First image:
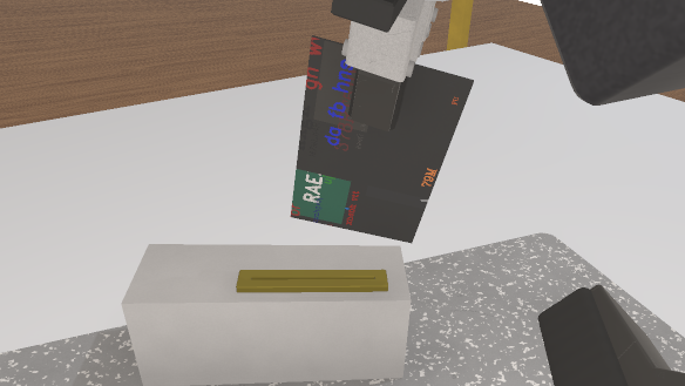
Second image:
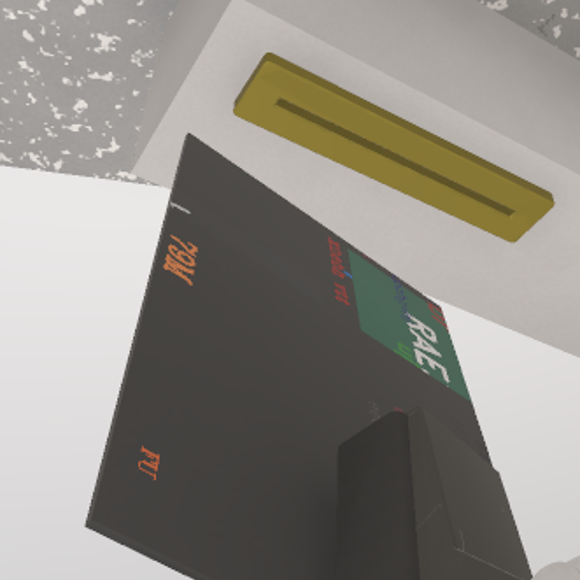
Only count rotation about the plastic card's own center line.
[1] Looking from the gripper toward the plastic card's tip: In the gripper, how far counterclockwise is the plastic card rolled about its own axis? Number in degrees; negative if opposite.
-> 9
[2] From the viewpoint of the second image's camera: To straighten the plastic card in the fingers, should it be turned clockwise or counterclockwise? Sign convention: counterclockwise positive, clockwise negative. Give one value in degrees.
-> -9
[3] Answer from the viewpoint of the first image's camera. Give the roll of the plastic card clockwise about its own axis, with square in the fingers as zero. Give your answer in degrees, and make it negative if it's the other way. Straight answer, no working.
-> -9
